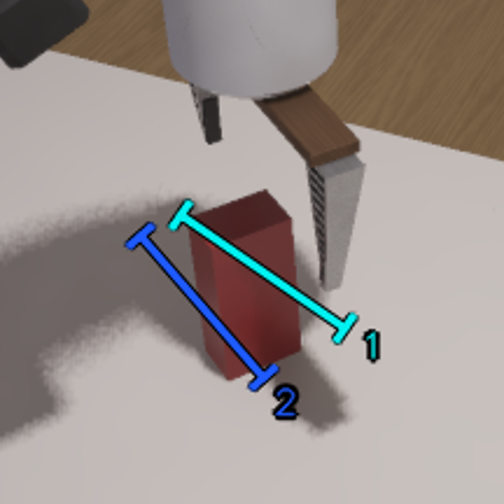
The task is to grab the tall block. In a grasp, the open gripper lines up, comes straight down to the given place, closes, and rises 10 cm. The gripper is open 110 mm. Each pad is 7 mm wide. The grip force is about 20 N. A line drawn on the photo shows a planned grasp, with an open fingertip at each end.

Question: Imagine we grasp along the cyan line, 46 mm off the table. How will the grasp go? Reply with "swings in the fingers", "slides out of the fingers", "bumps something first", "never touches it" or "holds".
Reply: holds
